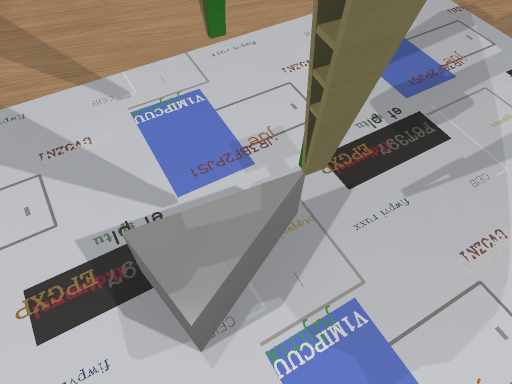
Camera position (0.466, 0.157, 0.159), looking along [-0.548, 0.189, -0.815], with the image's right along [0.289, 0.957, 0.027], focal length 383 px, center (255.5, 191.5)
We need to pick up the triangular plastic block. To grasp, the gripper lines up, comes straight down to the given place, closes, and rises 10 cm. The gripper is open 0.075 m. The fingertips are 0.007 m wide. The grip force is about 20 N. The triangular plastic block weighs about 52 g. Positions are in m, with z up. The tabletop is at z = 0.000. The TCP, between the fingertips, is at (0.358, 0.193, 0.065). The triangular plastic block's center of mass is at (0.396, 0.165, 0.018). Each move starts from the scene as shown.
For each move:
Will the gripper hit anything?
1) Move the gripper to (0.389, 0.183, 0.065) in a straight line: No
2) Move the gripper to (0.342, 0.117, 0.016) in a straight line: Yes
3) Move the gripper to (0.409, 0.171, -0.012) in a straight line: Yes
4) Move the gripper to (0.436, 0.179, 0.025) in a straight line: Yes
